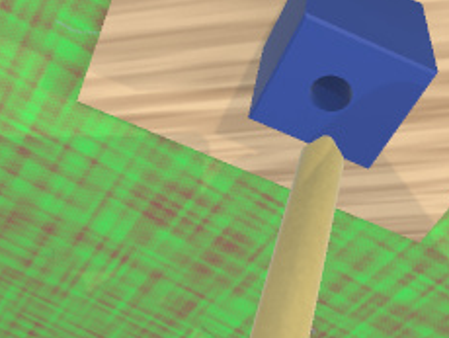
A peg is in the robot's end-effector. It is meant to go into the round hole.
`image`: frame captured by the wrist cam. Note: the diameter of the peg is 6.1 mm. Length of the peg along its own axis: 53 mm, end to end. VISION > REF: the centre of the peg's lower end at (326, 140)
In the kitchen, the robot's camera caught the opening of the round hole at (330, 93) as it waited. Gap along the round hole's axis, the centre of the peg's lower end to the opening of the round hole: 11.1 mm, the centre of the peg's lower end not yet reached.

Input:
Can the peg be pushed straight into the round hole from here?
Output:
Not yet. Swing the peg's rear end 8 deg right and 7 deg closer to the camera, pivoting on its tip. Shift the peg 0.6 mm closer to the camera. Then push it straight in.
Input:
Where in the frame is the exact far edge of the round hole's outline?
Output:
(330, 111)
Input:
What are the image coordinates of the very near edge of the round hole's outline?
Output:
(331, 75)
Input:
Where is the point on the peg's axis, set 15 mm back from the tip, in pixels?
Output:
(306, 224)
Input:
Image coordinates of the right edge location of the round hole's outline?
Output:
(352, 94)
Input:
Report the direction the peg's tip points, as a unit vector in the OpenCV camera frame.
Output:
[0.25, -0.60, 0.76]
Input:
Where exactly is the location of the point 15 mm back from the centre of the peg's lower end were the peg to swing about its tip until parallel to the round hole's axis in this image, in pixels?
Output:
(323, 216)
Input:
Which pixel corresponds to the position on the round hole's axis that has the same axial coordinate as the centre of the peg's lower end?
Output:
(329, 137)
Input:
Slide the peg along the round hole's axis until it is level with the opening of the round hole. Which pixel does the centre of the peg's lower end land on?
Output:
(328, 97)
